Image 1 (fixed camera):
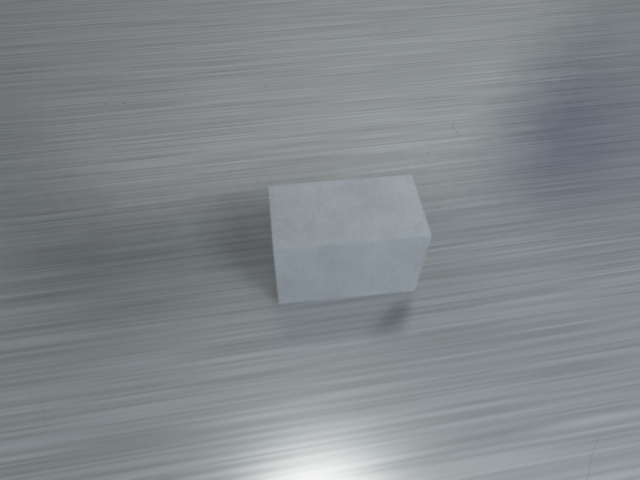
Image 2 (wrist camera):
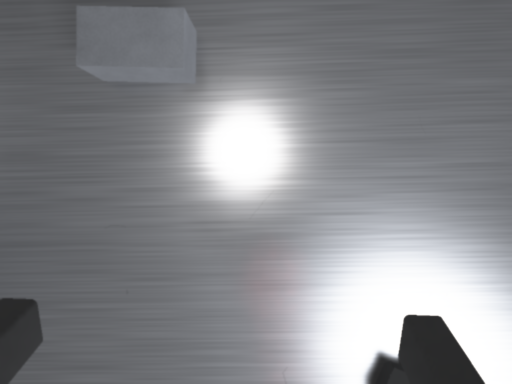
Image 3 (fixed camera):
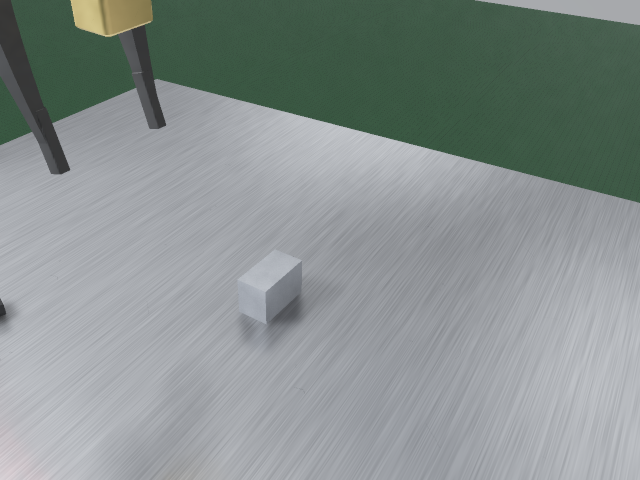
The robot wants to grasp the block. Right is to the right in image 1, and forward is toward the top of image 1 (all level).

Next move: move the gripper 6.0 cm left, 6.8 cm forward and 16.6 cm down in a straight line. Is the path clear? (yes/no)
no
